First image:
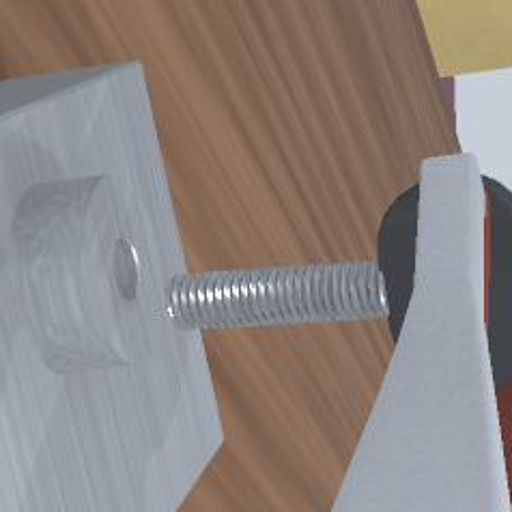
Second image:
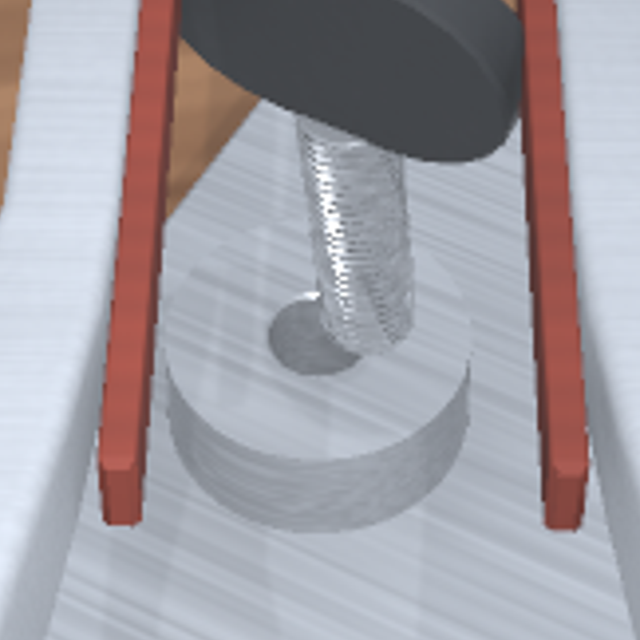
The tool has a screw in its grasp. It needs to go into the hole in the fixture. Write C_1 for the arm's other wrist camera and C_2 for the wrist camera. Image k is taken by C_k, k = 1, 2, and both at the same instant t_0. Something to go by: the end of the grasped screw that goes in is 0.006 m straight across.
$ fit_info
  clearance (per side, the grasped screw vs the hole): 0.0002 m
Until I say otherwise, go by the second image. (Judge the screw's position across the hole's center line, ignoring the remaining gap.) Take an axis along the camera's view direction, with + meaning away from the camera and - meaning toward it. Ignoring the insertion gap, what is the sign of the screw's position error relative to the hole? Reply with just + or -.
-
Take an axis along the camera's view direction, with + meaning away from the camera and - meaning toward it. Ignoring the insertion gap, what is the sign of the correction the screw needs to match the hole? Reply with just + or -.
+
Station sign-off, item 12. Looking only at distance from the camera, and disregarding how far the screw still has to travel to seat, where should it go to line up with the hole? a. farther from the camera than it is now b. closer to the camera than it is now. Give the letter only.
a
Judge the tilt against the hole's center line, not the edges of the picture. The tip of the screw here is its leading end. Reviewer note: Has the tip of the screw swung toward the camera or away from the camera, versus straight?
The tip has swung 9° away from the camera.
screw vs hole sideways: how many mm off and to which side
3.2 mm, right
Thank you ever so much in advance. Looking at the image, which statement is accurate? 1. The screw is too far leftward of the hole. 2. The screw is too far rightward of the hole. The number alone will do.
2
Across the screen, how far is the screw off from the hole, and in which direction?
3.2 mm to the right
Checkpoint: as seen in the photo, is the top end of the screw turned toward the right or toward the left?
left
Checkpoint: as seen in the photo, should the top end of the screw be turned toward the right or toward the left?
right
